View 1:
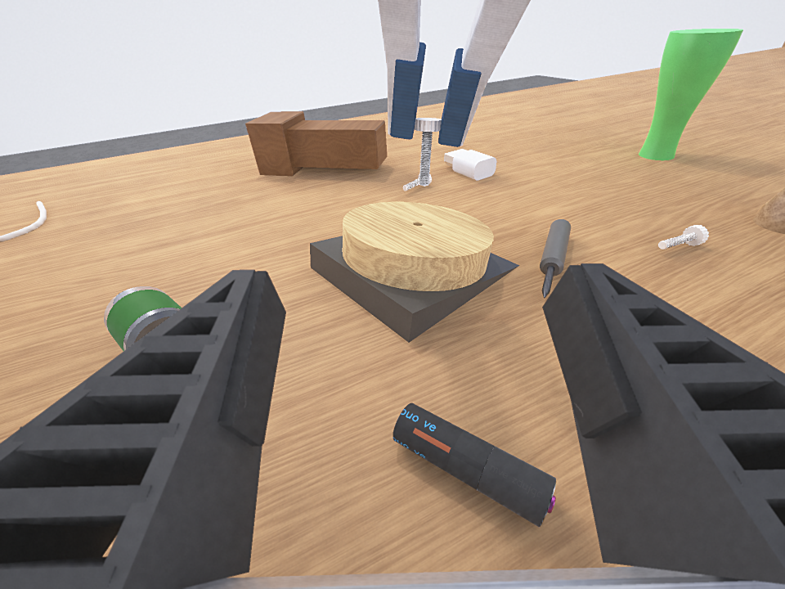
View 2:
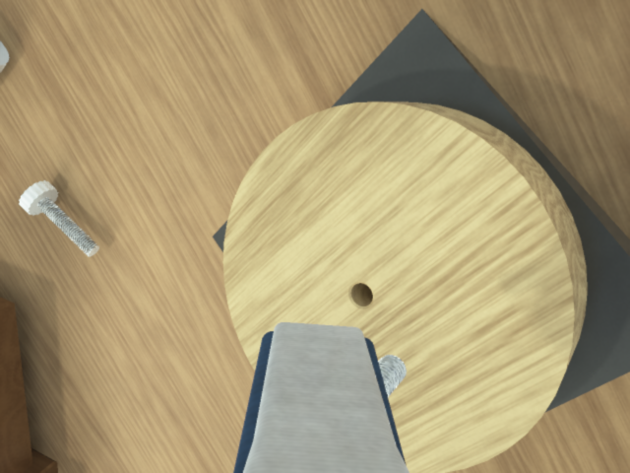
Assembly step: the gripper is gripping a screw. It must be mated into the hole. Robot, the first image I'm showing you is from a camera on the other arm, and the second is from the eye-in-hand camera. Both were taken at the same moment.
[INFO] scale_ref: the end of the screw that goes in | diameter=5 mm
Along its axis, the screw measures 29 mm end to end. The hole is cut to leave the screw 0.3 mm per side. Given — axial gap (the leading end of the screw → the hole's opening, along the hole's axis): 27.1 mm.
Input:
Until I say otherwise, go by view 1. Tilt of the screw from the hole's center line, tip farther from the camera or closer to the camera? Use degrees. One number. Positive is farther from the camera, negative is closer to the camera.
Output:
1.1
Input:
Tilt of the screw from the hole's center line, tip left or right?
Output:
Right
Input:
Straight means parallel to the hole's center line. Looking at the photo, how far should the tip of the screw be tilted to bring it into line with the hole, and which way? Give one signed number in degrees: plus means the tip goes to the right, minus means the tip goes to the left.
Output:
-3.7°
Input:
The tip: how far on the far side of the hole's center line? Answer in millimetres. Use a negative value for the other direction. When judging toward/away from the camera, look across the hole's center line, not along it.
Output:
-20.1
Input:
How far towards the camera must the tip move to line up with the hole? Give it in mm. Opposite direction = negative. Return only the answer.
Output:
-20.1
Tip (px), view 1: (423, 184)
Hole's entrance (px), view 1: (417, 223)
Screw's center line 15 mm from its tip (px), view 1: (426, 152)
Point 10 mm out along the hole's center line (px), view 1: (420, 206)
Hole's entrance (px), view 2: (361, 295)
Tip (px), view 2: (393, 367)
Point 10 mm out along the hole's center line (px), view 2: (339, 308)
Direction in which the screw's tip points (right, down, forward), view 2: [0.52, -0.26, 0.81]
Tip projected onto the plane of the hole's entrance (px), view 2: (446, 317)
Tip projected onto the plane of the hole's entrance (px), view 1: (417, 236)
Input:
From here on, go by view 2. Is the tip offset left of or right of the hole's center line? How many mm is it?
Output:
20.1 mm right
